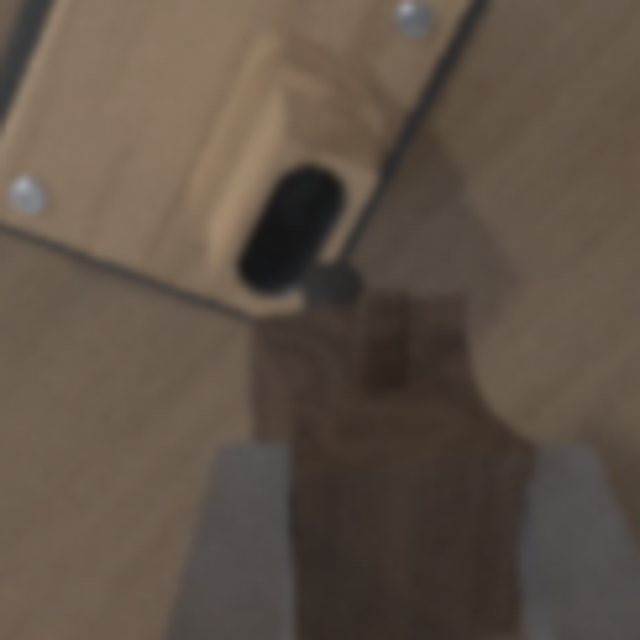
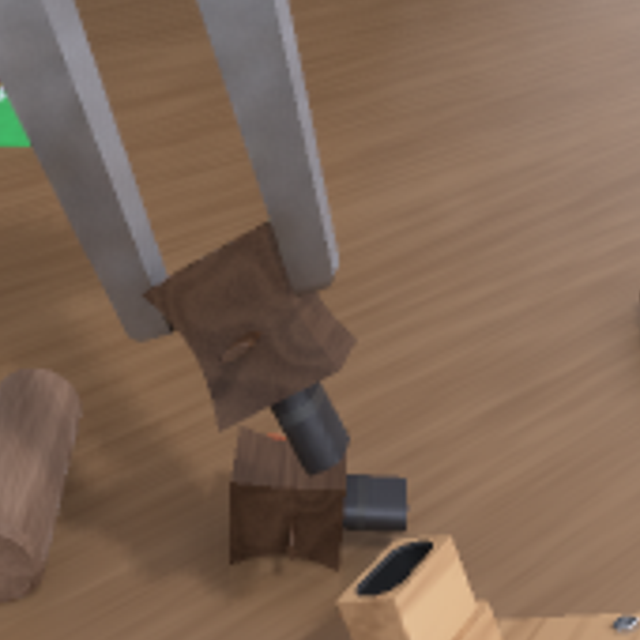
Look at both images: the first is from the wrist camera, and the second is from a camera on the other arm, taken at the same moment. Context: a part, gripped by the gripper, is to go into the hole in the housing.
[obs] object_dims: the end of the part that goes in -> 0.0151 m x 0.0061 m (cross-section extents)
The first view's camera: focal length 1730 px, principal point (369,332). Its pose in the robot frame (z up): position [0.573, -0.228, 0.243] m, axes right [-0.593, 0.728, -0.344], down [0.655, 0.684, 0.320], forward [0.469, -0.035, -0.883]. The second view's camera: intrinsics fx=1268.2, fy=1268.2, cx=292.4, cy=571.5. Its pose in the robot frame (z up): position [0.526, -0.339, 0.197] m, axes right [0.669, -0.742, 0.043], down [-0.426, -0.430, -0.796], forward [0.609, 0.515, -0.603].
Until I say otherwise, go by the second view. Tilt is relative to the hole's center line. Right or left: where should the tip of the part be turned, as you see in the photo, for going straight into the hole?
left
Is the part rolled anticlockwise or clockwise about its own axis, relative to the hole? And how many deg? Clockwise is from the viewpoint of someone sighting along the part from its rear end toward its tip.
Anticlockwise, 25°
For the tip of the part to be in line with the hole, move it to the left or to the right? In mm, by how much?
Right, 3.2 mm
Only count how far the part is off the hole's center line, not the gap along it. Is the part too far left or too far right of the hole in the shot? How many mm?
Left, 3.2 mm
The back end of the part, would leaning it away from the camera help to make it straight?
No
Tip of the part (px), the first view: (329,321)
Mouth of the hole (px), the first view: (291,233)
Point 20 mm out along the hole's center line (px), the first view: (300,332)
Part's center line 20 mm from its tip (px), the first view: (374,450)
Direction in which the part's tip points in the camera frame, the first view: [-0.21, -0.58, 0.79]
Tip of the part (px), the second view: (329,457)
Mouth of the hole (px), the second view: (394,567)
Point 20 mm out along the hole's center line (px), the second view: (350,454)
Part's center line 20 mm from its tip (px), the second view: (265,339)
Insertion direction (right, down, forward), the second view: [0.36, 0.86, 0.35]
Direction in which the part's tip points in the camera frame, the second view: [0.47, 0.84, 0.26]
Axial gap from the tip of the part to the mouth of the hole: 21.2 mm
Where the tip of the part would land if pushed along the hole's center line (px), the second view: (376,578)
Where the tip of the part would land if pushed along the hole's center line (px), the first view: (317,216)
